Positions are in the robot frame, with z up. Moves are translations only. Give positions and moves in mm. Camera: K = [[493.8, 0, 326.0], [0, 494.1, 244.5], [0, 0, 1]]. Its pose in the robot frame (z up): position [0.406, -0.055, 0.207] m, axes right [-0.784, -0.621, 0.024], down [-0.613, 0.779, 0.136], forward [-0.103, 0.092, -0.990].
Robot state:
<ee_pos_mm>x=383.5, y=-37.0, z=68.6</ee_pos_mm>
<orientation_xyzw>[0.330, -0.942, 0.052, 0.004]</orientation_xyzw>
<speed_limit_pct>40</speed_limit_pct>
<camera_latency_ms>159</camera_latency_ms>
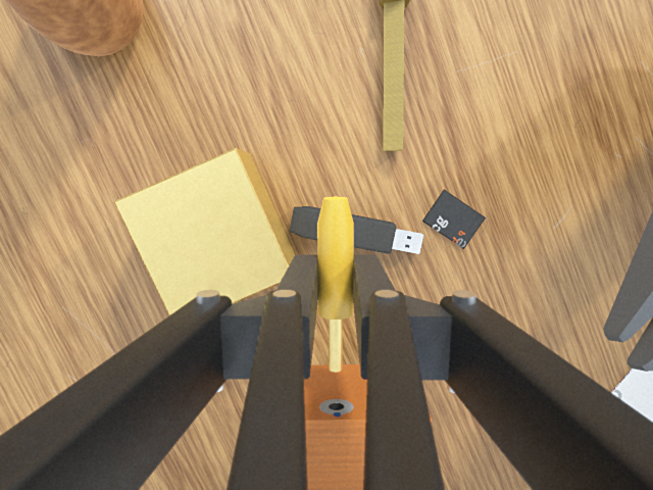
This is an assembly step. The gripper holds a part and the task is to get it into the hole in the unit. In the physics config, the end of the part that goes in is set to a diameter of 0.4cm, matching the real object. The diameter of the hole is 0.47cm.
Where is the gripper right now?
x=383.5, y=-37.0, z=68.6
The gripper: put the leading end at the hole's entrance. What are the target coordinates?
x=377.2, y=-29.4, z=71.6
